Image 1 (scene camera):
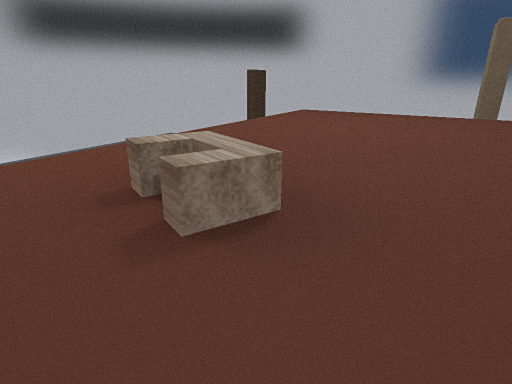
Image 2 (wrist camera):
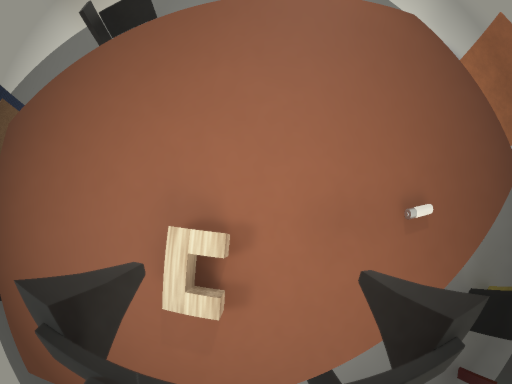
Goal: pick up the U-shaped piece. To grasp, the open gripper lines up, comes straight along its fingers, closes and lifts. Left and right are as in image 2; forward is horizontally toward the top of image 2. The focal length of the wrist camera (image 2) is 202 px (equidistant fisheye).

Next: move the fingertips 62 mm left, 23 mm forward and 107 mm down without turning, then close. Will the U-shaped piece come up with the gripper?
Yes.
